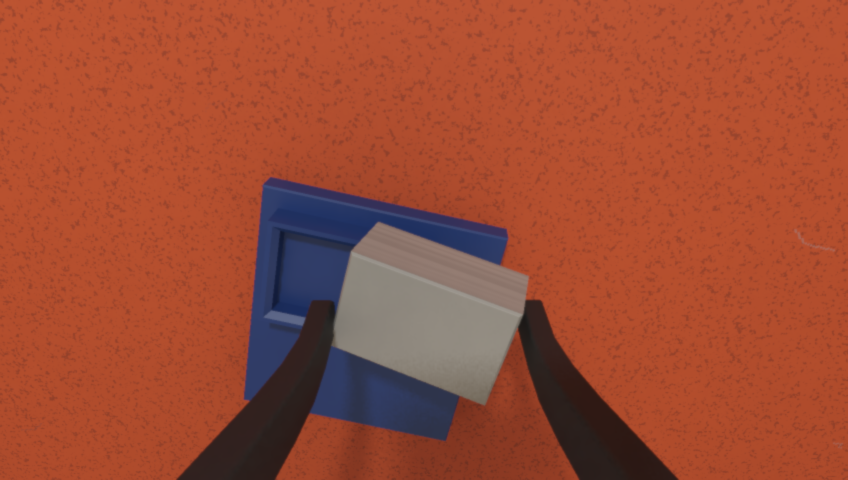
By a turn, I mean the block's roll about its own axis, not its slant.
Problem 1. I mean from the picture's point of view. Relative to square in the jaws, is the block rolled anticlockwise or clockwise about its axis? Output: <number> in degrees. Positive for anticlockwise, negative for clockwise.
-16

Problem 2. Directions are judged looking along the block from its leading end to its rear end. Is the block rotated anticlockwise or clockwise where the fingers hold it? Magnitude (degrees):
Anticlockwise, 16°
